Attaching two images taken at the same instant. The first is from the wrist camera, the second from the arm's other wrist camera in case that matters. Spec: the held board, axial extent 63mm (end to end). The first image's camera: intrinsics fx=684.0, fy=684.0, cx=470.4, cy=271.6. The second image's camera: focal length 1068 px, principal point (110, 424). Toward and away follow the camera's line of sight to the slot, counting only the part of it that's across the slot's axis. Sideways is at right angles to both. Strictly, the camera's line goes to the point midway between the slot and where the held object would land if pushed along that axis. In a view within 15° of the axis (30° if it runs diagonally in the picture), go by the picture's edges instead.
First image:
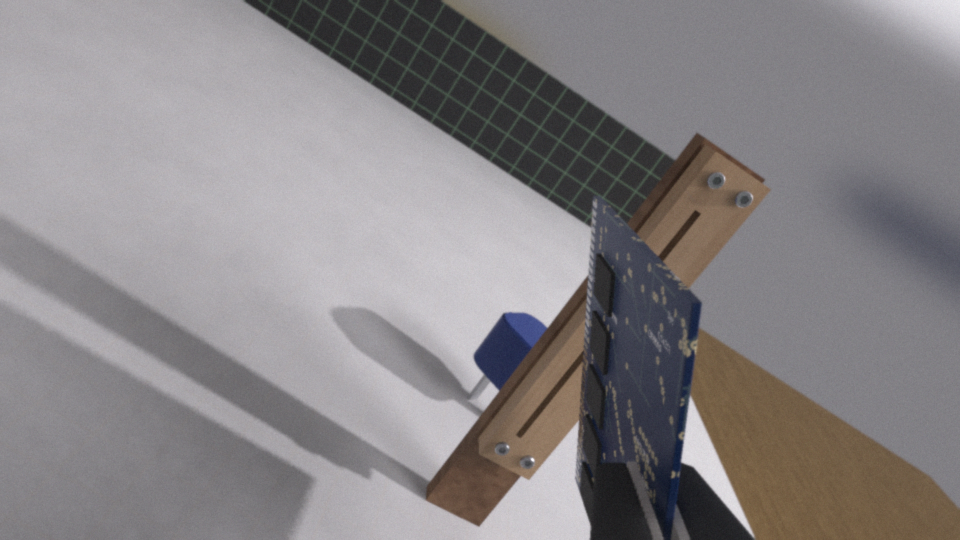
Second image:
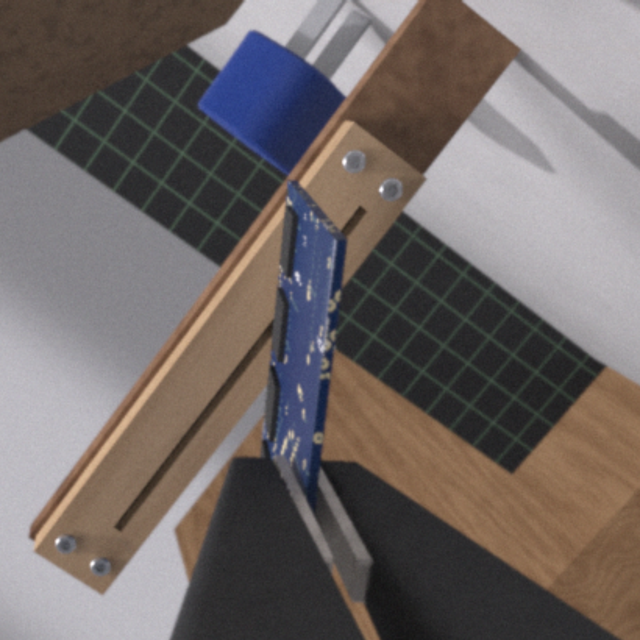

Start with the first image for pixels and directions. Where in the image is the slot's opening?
(601, 332)
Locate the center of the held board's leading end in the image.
(586, 348)
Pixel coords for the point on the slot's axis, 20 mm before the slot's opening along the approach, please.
(616, 371)
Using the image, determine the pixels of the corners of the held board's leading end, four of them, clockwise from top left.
(592, 203), (599, 203), (581, 472), (575, 472)
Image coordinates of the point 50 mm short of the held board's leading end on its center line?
(646, 473)
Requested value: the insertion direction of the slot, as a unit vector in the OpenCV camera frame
[0.00, -0.39, 0.92]
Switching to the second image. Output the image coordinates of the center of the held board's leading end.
(270, 395)
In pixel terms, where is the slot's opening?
(234, 376)
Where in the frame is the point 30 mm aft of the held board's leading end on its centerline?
(284, 451)
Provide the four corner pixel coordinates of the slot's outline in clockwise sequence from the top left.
(355, 211), (363, 217), (125, 527), (117, 521)
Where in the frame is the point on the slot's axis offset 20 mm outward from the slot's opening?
(247, 406)
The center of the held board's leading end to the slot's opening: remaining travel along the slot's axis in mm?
10 mm
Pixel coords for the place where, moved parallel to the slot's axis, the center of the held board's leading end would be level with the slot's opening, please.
(263, 381)
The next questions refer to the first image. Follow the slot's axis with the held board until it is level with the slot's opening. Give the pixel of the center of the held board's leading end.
(580, 330)
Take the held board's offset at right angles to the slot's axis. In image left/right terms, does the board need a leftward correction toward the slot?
No
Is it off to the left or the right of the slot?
left
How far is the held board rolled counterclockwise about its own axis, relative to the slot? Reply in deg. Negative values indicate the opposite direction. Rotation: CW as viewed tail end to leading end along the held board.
+32
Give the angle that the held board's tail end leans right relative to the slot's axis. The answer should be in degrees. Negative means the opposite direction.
+4
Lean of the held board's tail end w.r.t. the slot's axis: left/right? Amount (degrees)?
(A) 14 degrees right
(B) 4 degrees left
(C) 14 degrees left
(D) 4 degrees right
D
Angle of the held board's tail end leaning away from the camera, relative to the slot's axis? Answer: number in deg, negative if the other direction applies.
0
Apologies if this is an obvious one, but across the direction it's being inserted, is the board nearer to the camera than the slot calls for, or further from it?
nearer
